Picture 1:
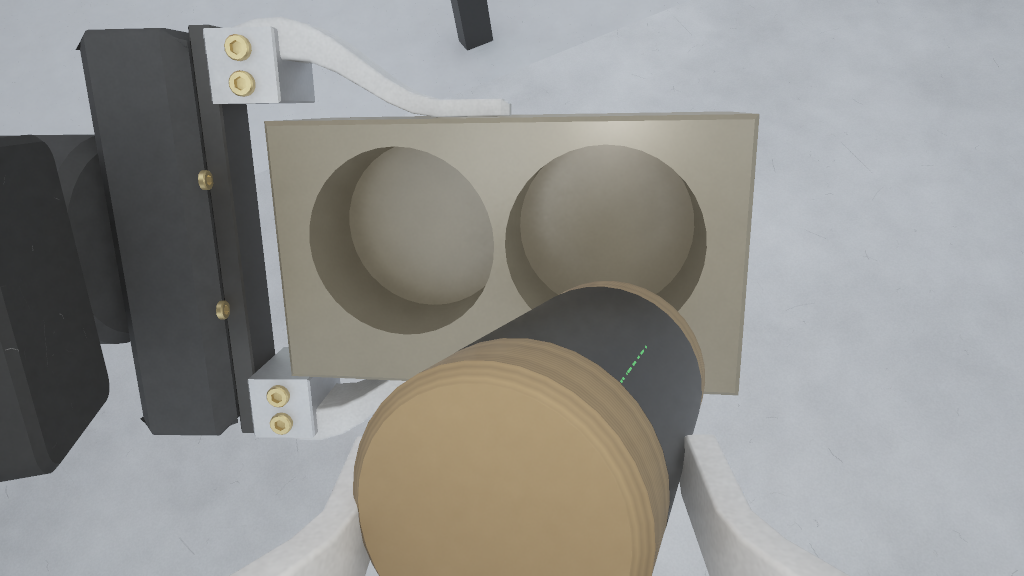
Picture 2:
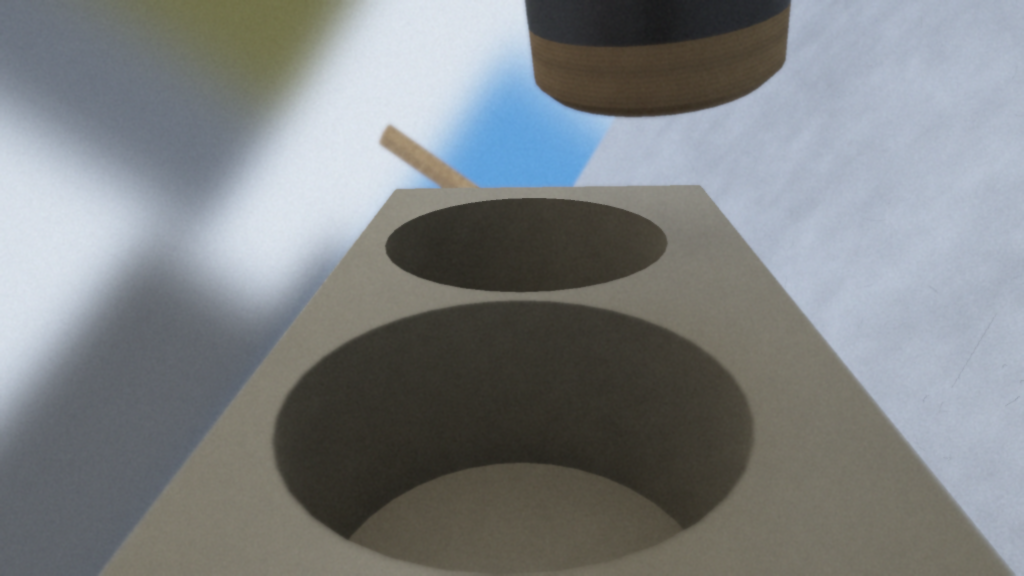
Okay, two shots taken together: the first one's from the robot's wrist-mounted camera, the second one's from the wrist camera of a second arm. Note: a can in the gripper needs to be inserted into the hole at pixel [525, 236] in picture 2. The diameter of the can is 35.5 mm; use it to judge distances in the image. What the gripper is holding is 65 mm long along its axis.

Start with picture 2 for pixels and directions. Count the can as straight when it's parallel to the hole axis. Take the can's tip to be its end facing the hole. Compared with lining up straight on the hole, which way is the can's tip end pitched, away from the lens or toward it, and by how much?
Away from the lens, 12°

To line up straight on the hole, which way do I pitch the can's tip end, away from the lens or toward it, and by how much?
Toward the lens, 12°

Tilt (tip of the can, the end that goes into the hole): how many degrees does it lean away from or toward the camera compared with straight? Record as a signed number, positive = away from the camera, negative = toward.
12°

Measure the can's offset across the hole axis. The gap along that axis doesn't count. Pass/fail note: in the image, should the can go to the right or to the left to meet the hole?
To the left

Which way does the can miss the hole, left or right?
right

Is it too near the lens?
No

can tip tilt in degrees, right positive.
5

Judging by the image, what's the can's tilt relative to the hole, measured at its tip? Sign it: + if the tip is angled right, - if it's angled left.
5°

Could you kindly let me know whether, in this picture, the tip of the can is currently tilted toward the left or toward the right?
The tip is tilted toward the right.
